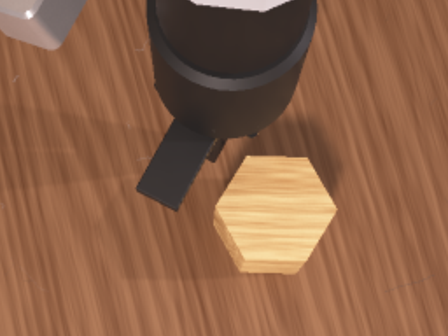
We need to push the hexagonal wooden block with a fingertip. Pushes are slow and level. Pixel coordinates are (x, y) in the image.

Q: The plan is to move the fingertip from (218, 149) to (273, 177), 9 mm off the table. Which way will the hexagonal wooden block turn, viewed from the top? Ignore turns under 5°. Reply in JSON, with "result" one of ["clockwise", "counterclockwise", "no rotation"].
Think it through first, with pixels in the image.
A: In the image, it goes mostly right.
The center of mass is at (272, 217). Projected to the push's height, it's at (270, 222).
The push's line passes above the center of mass.
Pushing right, above the center of mass, turns it clockwise.
Answer: {"result": "clockwise"}
